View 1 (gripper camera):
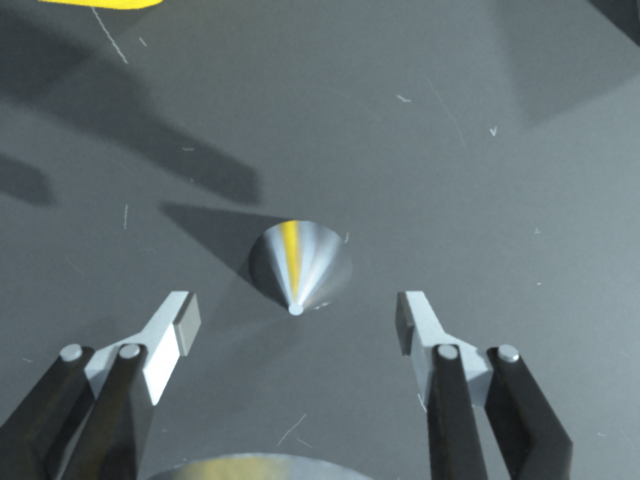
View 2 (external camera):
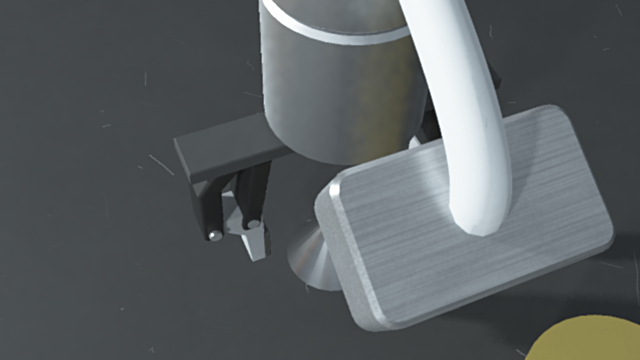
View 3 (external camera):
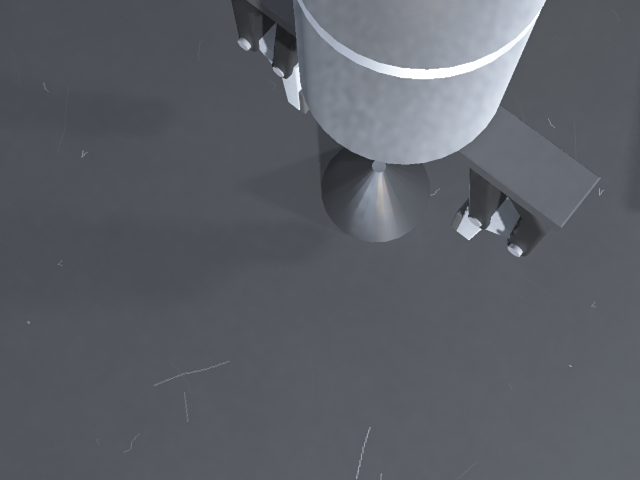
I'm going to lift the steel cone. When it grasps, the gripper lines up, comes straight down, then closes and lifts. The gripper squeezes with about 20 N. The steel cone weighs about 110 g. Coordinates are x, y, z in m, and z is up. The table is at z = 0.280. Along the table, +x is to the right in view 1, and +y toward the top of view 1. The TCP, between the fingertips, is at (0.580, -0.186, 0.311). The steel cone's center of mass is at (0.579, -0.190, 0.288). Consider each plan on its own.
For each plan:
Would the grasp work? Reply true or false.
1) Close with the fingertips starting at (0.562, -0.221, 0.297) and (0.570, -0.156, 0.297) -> false
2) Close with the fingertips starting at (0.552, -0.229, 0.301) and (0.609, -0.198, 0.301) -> false
